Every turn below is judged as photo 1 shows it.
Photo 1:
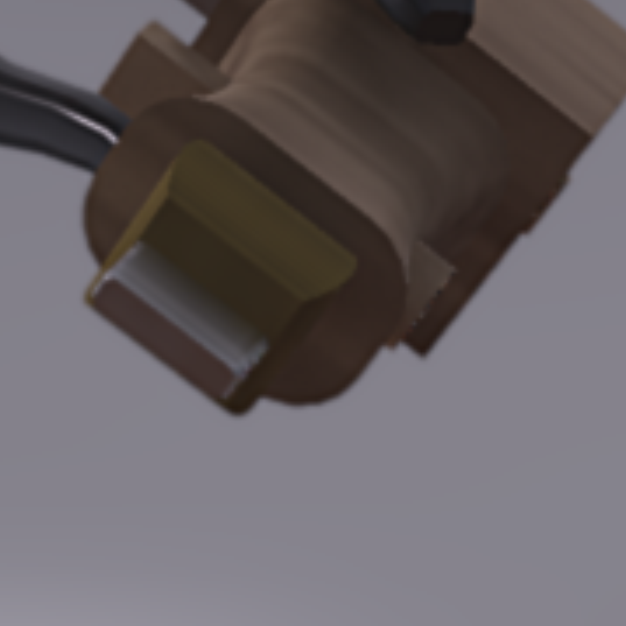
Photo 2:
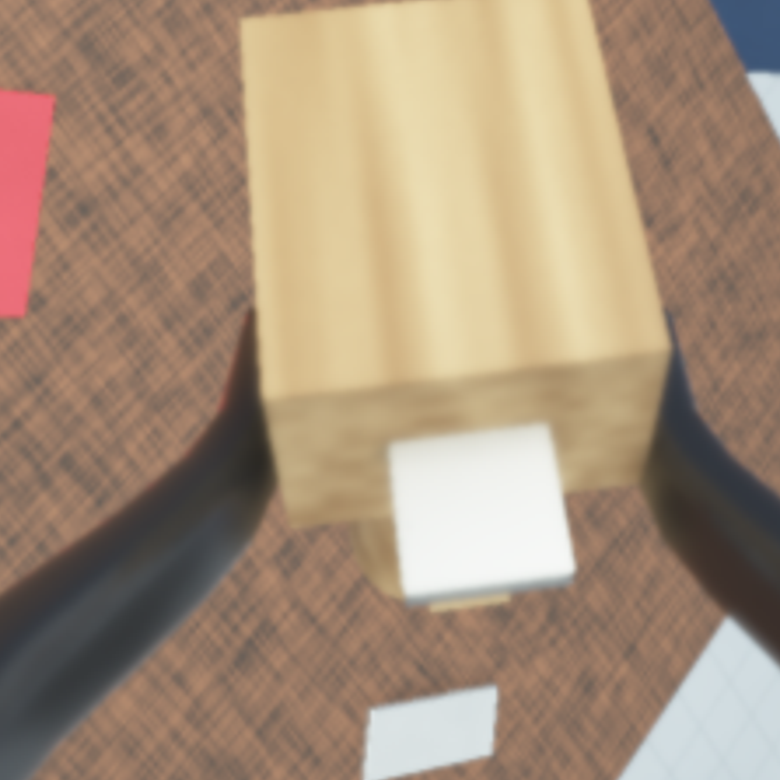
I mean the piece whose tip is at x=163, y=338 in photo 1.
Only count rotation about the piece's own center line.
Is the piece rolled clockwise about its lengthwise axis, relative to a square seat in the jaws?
Yes
